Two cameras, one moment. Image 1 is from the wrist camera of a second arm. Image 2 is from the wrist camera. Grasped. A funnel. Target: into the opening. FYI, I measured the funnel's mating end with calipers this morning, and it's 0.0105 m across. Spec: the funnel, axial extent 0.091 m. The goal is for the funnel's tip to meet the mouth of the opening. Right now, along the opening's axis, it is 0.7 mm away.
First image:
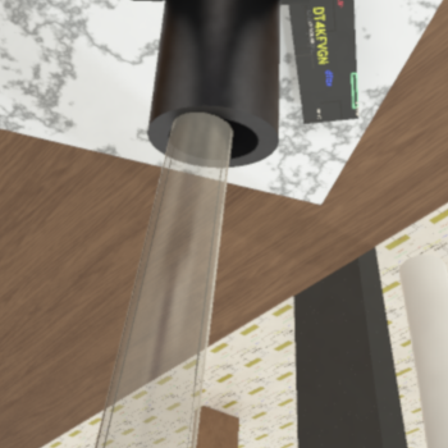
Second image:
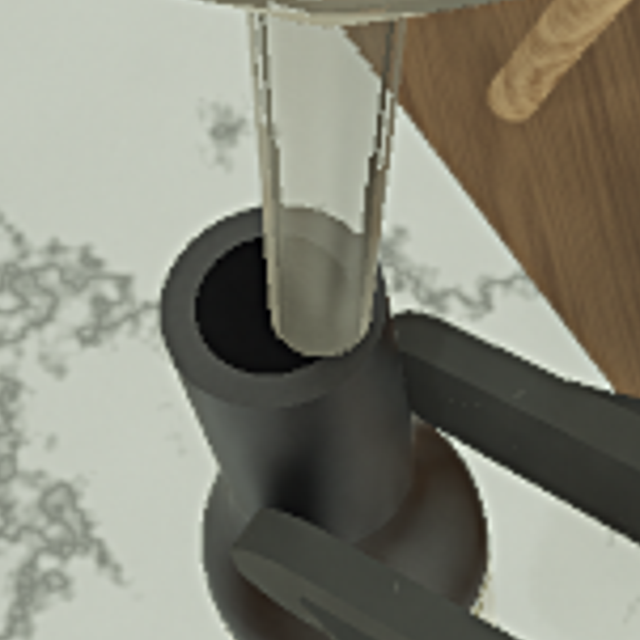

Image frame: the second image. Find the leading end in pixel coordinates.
(321, 311)
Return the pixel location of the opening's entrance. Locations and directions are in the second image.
(273, 303)
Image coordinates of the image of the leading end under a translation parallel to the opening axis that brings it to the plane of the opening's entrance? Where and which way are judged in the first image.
(203, 126)
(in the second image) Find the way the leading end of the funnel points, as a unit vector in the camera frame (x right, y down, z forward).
[-0.15, 0.47, 0.87]
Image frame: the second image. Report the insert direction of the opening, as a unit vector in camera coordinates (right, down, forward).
[-0.03, 0.47, 0.88]
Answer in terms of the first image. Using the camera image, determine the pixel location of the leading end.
(202, 130)
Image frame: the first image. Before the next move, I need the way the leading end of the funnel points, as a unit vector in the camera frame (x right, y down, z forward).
[0.05, -0.84, 0.54]
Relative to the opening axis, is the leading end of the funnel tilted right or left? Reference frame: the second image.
left
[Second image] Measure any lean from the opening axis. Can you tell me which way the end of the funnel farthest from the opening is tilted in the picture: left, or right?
Right
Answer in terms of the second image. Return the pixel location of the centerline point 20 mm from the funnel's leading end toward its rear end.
(323, 195)
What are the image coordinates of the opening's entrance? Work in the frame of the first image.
(214, 140)
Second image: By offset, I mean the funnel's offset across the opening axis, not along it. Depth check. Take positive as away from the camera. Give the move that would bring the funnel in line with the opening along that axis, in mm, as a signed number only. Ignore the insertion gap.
+2.2
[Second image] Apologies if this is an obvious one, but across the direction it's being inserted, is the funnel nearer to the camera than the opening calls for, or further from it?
nearer
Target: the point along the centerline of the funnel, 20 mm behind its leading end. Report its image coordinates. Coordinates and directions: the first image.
(178, 263)
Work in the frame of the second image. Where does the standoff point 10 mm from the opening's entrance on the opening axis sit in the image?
(256, 248)
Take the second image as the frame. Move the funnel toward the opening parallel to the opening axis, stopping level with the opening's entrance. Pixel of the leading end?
(321, 314)
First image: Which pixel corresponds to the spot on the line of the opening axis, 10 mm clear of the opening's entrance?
(209, 202)
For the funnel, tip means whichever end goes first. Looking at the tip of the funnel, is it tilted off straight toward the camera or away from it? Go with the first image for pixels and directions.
Away
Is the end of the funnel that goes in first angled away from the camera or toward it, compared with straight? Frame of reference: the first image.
away
